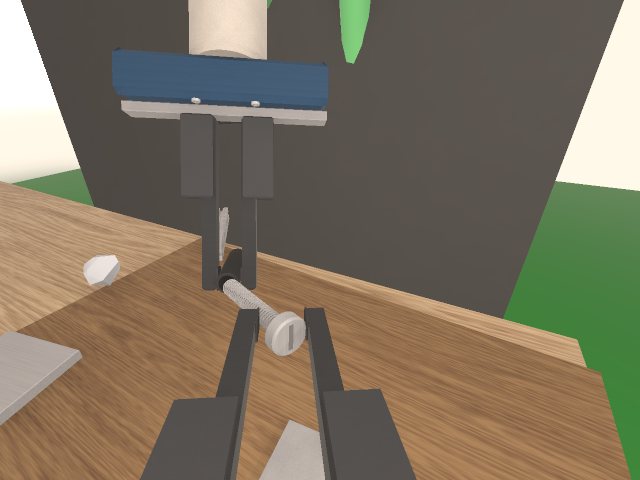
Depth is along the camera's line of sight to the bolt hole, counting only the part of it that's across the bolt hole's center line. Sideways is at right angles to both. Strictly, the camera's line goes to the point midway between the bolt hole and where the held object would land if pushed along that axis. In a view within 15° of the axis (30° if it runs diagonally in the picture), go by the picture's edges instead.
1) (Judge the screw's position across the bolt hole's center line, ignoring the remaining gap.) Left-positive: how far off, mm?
-2.3 mm
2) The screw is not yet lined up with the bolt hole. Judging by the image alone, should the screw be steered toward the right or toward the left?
Toward the left
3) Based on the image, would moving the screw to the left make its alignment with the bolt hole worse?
No
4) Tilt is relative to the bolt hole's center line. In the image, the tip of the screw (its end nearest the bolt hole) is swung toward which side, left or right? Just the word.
left
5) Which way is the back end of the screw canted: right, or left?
It's canted right.
